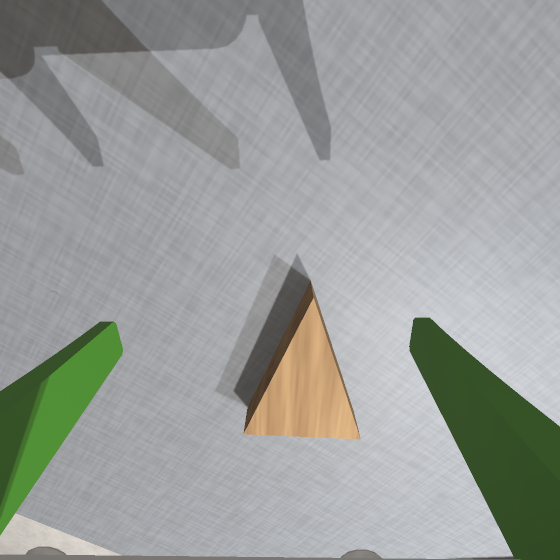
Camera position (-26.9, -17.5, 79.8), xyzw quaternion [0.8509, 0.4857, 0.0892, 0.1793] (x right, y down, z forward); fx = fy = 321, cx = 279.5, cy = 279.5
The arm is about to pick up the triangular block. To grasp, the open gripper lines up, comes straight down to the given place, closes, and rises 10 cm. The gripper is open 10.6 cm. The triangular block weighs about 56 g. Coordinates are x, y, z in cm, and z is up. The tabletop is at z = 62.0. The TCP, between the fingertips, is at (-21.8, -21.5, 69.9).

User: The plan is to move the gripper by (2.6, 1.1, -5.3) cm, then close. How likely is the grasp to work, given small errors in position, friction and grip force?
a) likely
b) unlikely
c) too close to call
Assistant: b

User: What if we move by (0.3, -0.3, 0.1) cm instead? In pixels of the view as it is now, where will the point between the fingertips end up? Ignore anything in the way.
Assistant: (261, 345)

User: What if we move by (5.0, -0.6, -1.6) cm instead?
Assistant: (312, 402)
